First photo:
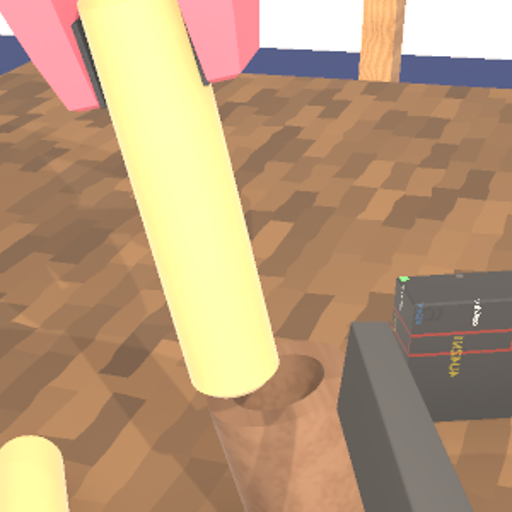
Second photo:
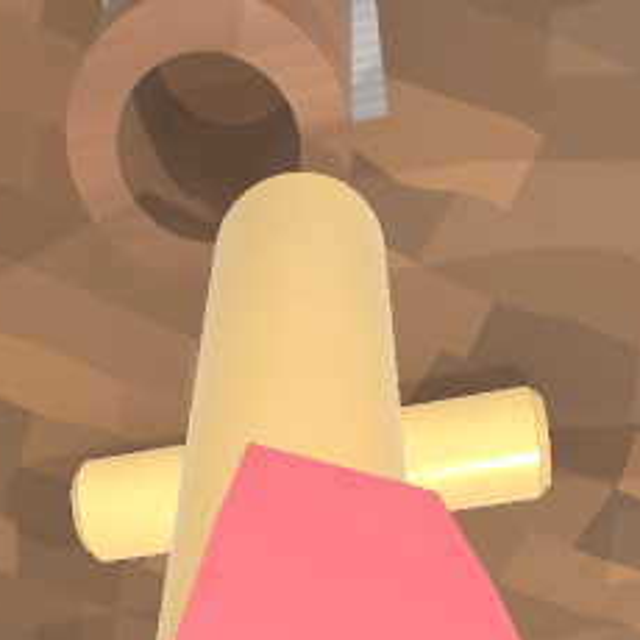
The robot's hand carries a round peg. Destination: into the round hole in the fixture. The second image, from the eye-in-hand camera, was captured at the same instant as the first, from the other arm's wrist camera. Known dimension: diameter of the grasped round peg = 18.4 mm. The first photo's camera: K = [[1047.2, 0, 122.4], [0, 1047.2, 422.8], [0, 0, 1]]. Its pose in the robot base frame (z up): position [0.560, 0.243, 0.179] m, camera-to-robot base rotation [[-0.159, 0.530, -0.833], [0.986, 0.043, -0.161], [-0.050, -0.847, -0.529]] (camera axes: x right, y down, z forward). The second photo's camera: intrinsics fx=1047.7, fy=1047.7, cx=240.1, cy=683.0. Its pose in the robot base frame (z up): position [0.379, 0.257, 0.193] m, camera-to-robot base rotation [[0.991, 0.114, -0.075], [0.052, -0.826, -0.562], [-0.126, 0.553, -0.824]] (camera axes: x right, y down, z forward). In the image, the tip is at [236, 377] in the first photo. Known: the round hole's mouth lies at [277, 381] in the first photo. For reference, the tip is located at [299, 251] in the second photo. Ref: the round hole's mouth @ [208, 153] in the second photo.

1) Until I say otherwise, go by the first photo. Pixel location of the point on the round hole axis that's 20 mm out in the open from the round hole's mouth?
[252, 303]
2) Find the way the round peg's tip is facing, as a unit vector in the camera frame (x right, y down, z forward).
[0.28, 0.79, 0.55]
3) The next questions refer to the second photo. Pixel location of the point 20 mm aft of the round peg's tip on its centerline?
[297, 344]
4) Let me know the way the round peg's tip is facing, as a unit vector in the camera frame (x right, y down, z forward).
[0.05, -0.73, 0.68]
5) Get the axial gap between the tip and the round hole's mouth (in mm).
10.0
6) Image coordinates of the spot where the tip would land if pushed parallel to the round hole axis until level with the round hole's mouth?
[302, 208]
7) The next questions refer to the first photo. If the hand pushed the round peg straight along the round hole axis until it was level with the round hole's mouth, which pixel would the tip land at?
[249, 415]
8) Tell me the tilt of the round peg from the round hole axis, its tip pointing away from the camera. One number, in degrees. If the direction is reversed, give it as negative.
1.5
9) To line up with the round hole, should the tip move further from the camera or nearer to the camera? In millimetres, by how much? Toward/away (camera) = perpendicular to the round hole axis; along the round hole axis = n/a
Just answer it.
9.5 mm further
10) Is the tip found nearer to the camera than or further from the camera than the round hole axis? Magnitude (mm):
9.5 mm nearer
